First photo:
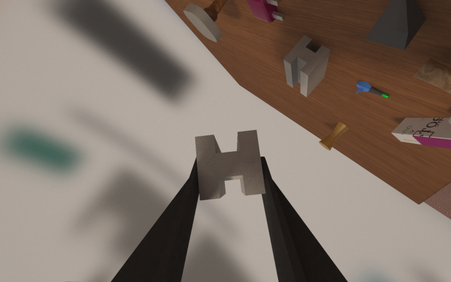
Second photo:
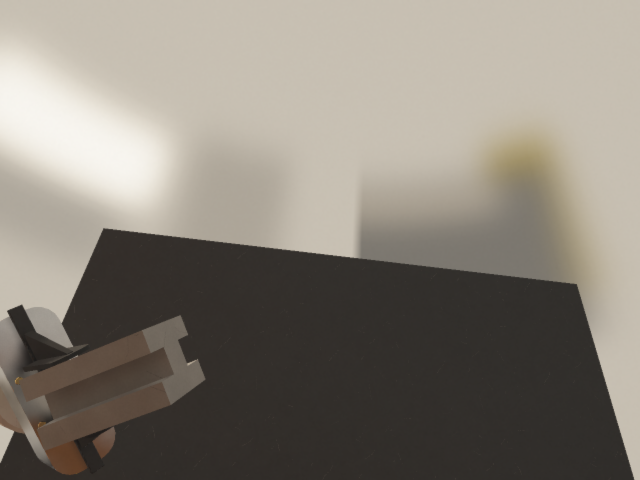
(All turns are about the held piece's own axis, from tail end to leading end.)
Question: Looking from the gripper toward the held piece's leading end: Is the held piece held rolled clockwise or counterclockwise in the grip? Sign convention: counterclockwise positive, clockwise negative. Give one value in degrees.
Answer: 7
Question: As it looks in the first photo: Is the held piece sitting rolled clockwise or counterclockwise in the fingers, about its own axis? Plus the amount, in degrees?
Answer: 7° counterclockwise
